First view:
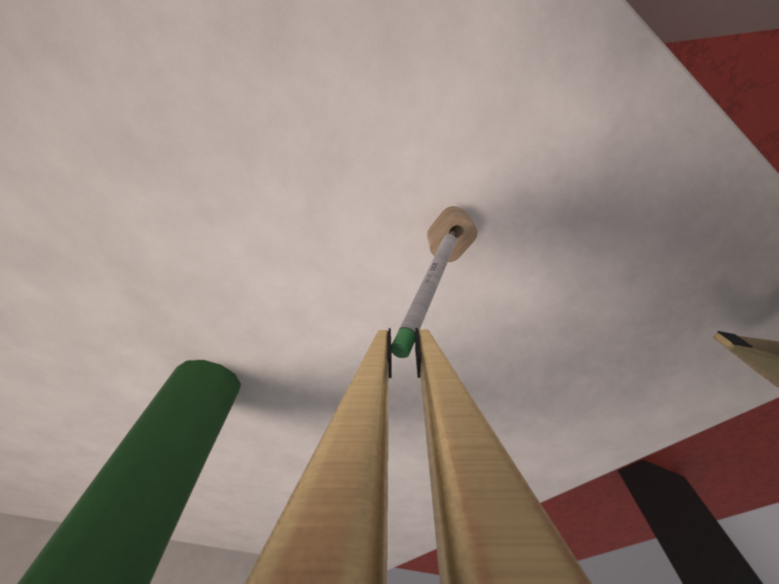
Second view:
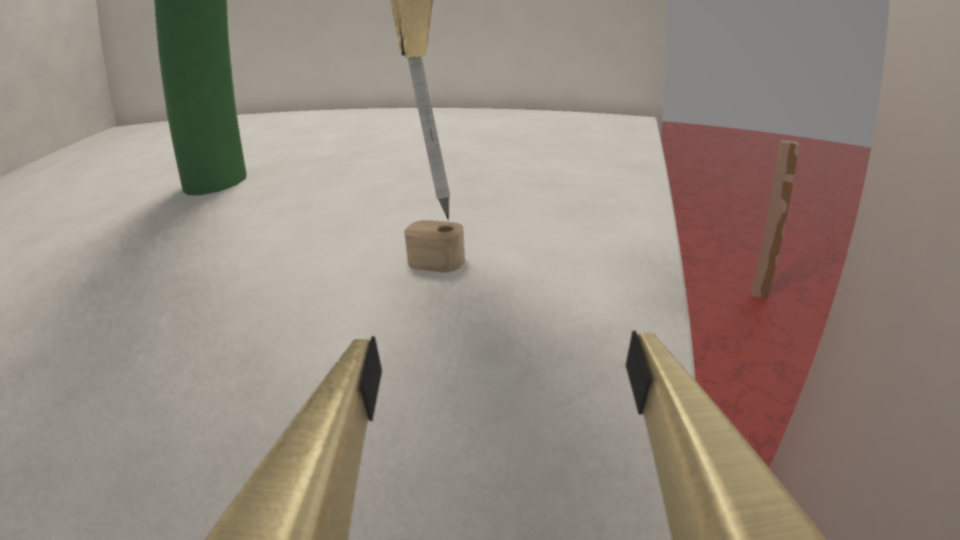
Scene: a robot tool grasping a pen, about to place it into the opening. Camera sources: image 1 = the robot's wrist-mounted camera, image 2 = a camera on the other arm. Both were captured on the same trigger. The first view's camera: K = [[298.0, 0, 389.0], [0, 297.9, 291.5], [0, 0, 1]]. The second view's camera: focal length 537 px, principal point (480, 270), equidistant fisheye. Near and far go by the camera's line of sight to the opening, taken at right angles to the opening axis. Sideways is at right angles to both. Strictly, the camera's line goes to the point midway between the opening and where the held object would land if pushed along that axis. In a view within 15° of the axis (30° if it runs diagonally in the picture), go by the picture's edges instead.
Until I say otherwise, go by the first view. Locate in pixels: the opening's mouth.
(456, 232)
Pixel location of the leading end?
(453, 230)
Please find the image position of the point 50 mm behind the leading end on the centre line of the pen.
(437, 267)
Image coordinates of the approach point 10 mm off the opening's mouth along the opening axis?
(458, 237)
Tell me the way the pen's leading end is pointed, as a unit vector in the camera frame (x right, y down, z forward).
[0.36, -0.61, 0.71]
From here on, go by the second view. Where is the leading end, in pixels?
(448, 220)
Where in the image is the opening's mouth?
(445, 228)
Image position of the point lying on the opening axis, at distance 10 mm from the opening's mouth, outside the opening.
(444, 214)
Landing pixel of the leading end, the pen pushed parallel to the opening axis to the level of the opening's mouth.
(448, 226)
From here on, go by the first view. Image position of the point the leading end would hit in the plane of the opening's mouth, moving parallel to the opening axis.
(453, 228)
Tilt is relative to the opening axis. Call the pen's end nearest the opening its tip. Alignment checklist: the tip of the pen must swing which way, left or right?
left
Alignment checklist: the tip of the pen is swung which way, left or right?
right
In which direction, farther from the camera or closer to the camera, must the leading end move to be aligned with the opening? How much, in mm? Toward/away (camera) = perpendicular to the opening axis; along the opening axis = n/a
farther, 4.1 mm
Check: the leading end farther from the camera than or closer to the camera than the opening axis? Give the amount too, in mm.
closer, 4.1 mm
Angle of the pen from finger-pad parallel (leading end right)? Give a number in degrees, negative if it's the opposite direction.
21
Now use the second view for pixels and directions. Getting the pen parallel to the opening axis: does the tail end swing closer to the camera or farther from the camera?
closer
